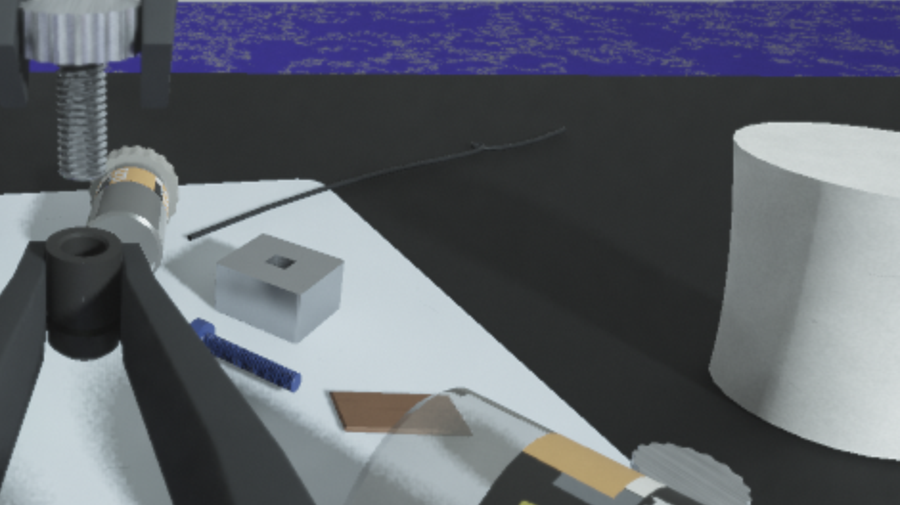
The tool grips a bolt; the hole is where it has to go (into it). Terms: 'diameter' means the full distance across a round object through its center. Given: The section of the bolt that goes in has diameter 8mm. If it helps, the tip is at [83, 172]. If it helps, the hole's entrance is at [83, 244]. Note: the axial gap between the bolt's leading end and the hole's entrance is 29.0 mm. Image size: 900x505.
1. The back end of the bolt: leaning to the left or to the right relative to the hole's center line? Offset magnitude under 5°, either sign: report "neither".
neither
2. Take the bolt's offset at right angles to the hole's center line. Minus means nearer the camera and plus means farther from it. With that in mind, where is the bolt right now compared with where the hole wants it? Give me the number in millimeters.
-30.4 mm
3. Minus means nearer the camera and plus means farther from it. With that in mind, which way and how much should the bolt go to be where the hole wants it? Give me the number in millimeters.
+30.4 mm
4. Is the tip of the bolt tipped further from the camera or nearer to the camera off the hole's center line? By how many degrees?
2° nearer
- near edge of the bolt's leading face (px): [82, 181]
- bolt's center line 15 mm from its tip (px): [81, 83]
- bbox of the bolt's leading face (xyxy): [59, 164, 106, 181]
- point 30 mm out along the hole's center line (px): [84, 107]
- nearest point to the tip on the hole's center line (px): [84, 111]
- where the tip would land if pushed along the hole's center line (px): [82, 327]
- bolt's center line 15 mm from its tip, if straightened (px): [83, 84]
